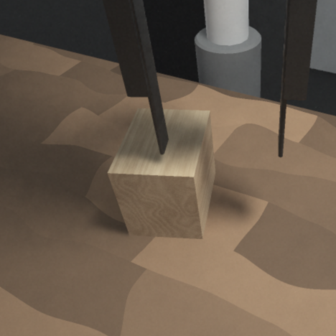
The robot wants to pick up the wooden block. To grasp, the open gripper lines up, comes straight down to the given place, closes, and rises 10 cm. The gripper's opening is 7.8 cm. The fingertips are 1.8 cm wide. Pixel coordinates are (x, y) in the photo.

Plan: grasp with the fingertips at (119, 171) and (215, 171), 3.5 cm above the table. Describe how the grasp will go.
It's held firmly, and lifts cleanly.
